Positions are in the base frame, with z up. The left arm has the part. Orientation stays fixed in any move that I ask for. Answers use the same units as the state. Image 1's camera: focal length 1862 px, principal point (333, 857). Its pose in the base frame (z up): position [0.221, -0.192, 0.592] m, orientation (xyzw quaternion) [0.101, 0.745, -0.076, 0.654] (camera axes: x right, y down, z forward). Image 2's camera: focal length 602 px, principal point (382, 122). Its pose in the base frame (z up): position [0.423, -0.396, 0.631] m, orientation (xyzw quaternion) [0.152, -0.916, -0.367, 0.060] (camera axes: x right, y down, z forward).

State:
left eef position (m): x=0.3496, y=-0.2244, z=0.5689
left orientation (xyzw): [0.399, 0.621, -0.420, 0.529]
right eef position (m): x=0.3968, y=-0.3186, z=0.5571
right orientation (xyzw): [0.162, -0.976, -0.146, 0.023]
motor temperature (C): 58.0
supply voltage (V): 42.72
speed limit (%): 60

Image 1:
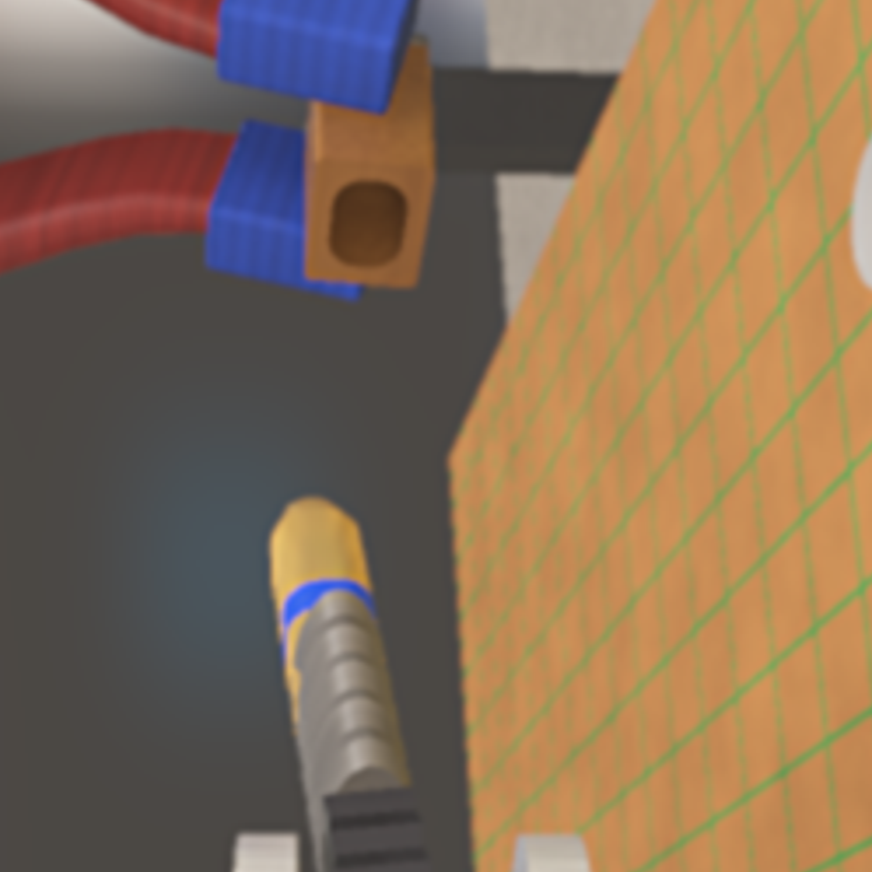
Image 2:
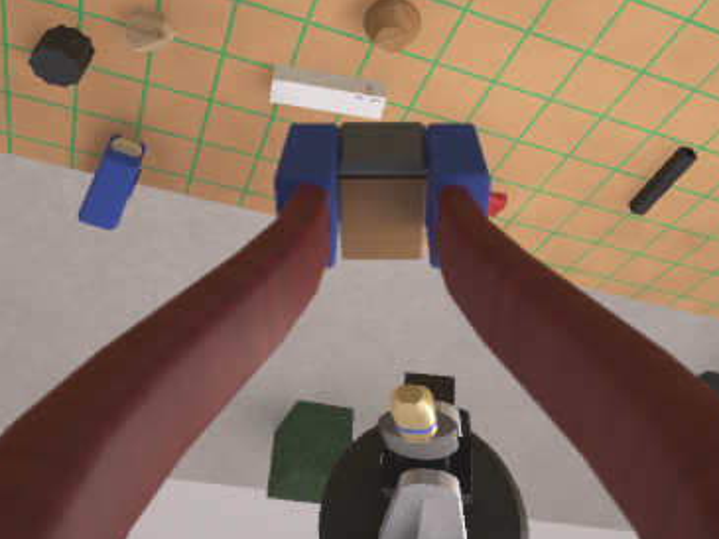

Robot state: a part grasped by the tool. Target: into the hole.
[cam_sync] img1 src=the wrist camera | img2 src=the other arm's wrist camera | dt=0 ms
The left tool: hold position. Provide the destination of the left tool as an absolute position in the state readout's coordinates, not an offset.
x=0.3496, y=-0.2244, z=0.5689
